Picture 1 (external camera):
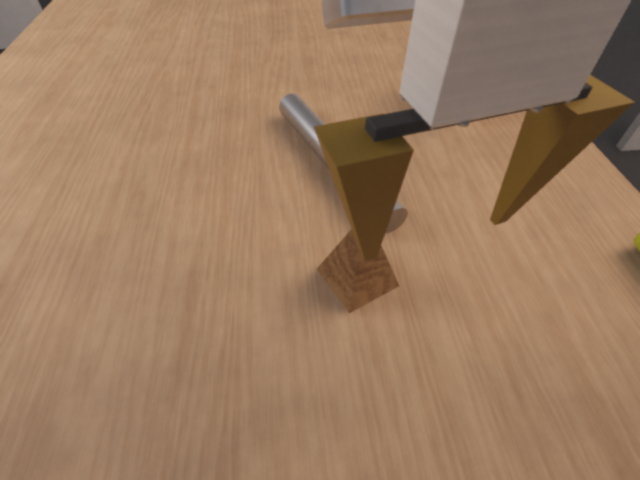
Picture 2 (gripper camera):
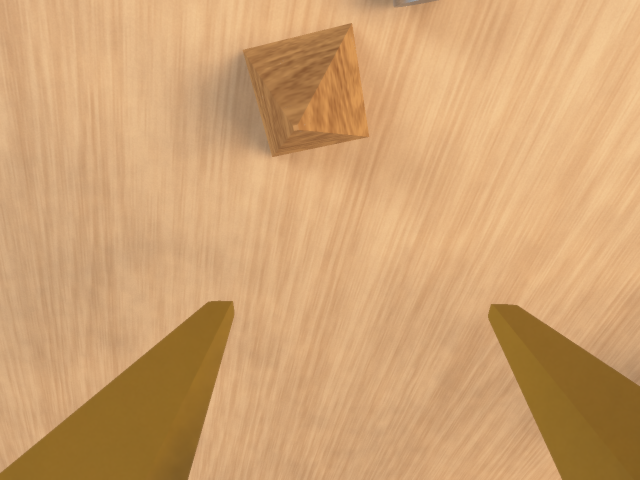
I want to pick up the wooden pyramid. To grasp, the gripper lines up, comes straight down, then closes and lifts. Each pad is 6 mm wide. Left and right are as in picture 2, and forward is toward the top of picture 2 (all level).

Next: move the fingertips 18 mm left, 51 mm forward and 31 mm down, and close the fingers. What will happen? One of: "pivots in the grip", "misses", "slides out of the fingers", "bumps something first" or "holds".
holds

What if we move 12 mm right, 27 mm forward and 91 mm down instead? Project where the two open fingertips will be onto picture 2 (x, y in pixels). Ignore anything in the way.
[295, 146] and [455, 146]

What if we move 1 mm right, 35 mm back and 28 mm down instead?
[259, 331] and [447, 333]

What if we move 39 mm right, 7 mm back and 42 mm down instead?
[352, 259] and [543, 261]

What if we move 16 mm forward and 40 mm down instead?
[253, 207] and [458, 208]
